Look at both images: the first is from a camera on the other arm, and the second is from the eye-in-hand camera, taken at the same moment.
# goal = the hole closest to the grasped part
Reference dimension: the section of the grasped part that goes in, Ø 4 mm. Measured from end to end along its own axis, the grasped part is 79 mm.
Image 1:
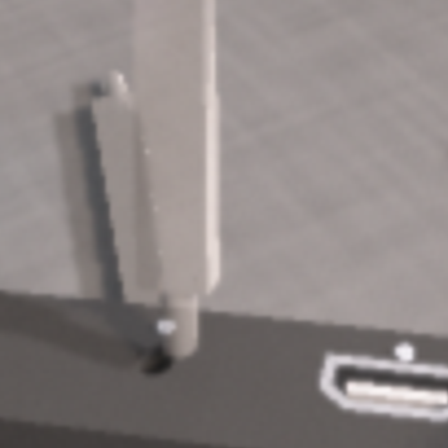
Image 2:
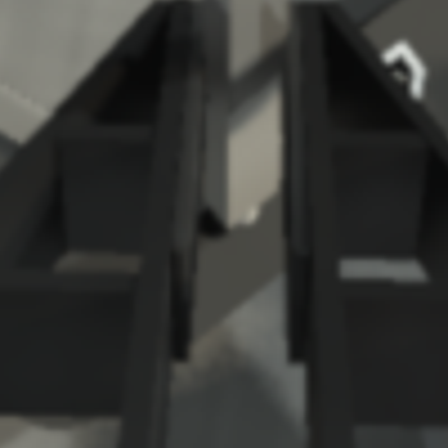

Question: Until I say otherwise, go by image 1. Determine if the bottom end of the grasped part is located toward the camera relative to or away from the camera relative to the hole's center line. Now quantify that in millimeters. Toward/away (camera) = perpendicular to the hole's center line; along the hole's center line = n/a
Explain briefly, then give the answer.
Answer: Tip at [179, 348], hole at [154, 360]
Gap along the axis ≈ 3.2 mm
Pushed straight in, it lands at [182, 367]
Its miss has a component of 12.8 px toward the camera
Scale that way ≈ 6.48 px/mm
Offset = 12.8 / 6.48 = 2.0 mm
So: Toward, 2.0 mm
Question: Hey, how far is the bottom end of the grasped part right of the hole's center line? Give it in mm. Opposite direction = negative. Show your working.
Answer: Tip at [179, 348], hole at [154, 360]
Gap along the axis ≈ 3.2 mm
Pushed straight in, it lands at [182, 367]
Its miss has a component of 26.3 px right
Scale that way ≈ 8.9 px/mm
Offset = 26.3 / 8.9 = 3.0 mm
So: 3.0
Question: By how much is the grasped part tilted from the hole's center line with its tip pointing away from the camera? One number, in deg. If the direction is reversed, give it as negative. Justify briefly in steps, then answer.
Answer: If it were straight, the grasped part would be seen about 44° from end-on
It's seen about 59° from end-on
Its back end leans 59 - 44 = 15° away from the camera, so its tip points toward the camera
So: -15
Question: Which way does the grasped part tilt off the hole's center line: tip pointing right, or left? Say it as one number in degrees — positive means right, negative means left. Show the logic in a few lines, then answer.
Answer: Tip at [179, 348]
30 mm back along its center line: [175, 89]
If it were straight, that would be at [141, 129]
The difference has a component of 41.8 px right
At about 10.42 px/mm, that's 41.8 / 10.42 = 4.0 mm
Its back end leans asin(4.0 / 30) = 8° that way, so its tip points left
So: -8
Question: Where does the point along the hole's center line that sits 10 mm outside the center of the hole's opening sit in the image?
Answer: [141, 297]
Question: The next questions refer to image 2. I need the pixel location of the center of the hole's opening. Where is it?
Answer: [214, 222]
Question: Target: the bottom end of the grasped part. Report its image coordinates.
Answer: [241, 210]
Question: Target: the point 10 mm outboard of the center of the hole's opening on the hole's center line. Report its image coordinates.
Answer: [225, 223]
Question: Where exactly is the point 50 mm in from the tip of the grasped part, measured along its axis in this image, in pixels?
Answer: [244, 85]
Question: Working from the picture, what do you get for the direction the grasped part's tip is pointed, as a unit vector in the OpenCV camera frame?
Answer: [0.01, 0.36, 0.93]
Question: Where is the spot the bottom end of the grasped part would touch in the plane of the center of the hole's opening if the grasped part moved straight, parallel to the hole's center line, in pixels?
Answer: [238, 210]
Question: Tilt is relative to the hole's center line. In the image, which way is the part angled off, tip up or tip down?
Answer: Tip down
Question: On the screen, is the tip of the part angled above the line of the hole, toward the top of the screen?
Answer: No
